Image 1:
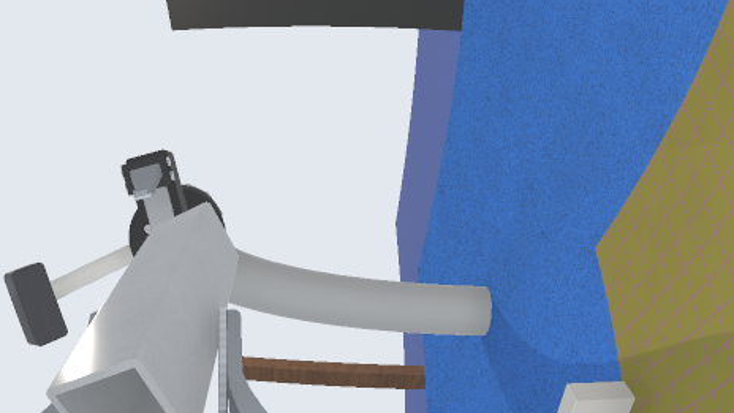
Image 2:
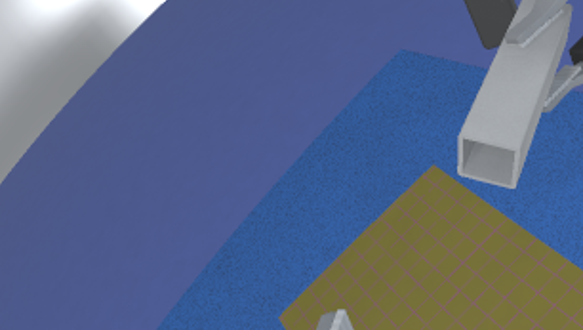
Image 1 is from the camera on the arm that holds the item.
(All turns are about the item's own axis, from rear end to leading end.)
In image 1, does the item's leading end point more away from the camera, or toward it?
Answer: away
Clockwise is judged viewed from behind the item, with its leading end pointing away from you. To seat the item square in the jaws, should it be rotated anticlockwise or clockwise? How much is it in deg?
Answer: clockwise, 26°
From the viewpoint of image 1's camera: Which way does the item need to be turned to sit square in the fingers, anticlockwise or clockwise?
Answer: clockwise
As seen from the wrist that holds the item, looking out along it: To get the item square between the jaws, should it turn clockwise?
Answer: yes
